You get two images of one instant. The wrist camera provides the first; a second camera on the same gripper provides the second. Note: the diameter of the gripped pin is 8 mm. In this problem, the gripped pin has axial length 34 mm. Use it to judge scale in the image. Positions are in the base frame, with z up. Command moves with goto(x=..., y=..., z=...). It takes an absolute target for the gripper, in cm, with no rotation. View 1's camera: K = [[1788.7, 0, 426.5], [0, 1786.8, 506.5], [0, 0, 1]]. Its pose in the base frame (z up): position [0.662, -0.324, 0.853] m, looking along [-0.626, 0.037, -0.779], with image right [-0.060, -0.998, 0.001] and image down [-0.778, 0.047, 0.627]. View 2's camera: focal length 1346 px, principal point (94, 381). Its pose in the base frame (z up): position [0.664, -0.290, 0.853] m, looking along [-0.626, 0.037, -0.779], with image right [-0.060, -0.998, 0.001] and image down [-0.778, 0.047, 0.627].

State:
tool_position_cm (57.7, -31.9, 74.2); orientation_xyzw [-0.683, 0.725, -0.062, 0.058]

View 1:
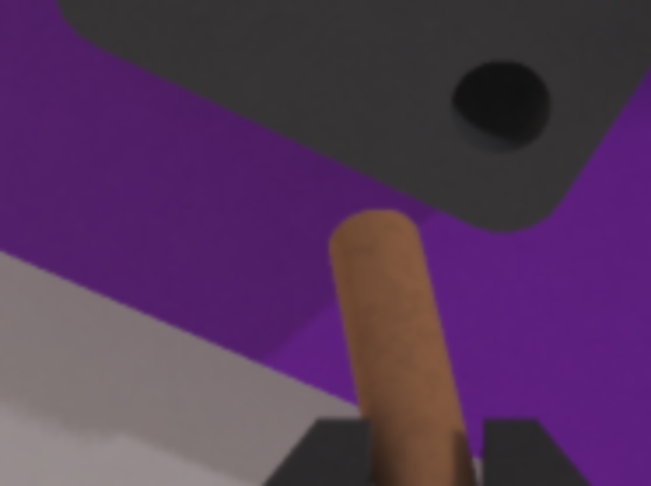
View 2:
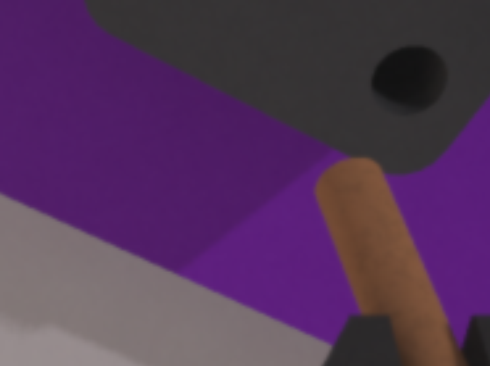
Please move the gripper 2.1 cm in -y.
goto(x=57.7, y=-34.0, z=74.2)
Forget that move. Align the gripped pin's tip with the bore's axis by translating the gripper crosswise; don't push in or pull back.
goto(x=57.6, y=-33.1, z=74.2)
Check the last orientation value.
[-0.683, 0.725, -0.062, 0.058]
